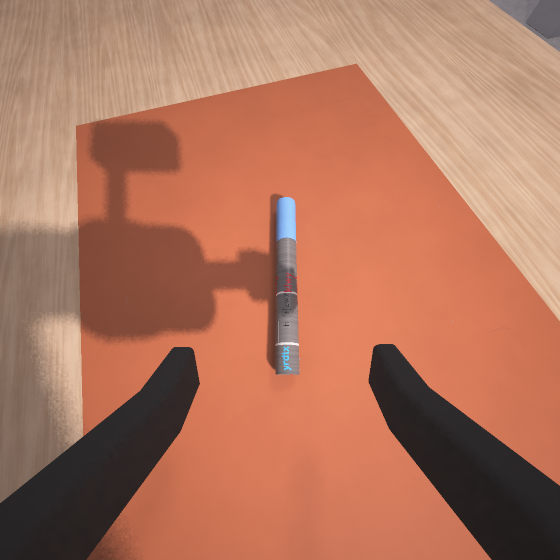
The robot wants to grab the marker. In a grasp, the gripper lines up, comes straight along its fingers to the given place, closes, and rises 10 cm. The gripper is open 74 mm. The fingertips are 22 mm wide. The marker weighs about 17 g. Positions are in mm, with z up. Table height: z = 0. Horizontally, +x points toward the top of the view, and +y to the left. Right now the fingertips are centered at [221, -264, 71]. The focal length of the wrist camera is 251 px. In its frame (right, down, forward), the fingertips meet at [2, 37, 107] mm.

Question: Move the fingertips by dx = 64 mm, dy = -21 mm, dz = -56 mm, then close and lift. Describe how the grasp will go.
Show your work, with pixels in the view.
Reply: Open fingertips: [260, 280] and [362, 278]
Their height above the table: 15 mm
Way in: clear.
The fingers overlap it by 13 mm from their tips.
Width at the pads: 15 mm
Once gripped, the pads press on it about 15° from head-on.
Weight: about 17 g
Center of mass: [286, 276]
The pads can hold that.
Answer: It's held firmly, and lifts cleanly.
